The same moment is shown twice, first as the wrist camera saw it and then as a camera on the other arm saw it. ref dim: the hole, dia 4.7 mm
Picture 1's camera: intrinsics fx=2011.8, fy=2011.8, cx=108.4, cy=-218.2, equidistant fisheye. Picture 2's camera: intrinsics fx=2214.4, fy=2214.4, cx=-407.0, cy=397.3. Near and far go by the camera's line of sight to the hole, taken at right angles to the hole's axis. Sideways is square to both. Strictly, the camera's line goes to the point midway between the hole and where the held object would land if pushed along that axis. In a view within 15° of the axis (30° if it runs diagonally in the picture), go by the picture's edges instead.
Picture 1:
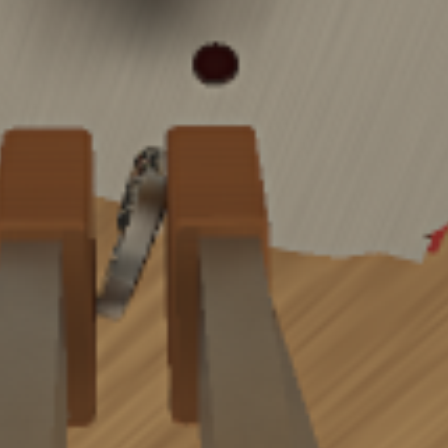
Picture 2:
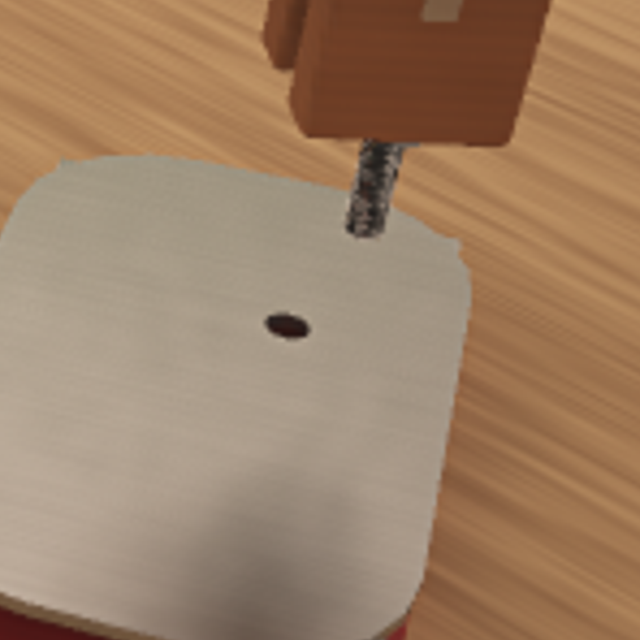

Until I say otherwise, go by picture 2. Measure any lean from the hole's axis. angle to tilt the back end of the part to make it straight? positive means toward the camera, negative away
-6°

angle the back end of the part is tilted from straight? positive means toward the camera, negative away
+6°

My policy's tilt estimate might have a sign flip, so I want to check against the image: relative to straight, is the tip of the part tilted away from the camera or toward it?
The tip is tilted away from the camera.

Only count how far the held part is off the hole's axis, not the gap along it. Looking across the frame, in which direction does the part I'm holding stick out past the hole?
To the right.

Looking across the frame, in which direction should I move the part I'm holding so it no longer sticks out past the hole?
To the left.

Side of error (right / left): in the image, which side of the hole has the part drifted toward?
Right

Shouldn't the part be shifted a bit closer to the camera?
No

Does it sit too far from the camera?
No.

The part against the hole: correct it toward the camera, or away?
away
